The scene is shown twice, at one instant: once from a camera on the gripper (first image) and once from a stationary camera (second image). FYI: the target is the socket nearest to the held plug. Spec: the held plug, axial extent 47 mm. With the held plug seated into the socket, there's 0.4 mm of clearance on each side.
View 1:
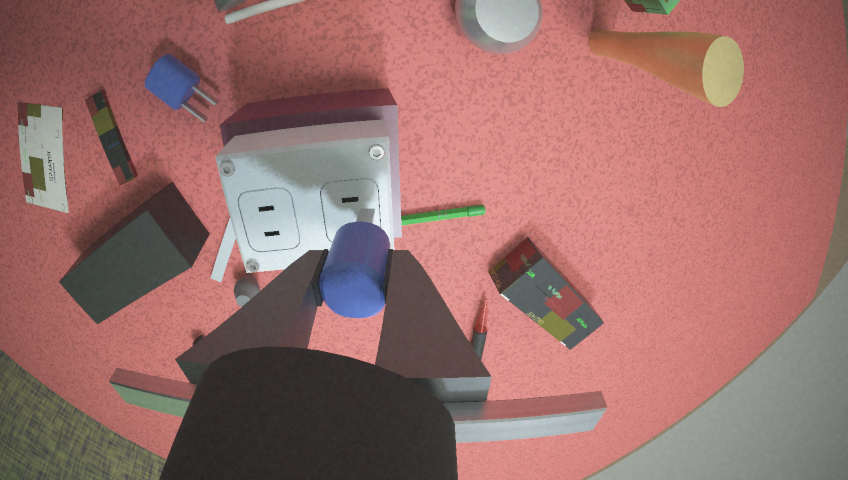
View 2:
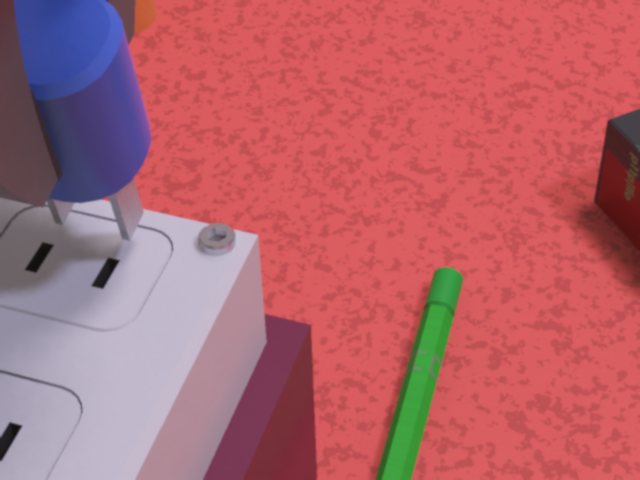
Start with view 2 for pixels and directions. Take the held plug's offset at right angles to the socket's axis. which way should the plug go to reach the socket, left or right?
left
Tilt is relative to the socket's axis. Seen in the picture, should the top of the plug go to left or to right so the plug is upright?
right
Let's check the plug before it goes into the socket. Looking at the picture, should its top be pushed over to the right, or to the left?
Right
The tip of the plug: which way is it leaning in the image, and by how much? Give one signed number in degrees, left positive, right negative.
-5°
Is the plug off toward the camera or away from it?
away
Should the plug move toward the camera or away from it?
toward
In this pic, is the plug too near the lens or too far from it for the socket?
Too far
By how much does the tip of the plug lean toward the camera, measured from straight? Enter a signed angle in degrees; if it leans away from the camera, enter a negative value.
-9°
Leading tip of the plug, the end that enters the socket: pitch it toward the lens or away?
Toward the lens
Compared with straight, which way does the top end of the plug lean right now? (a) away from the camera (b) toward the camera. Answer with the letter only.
b
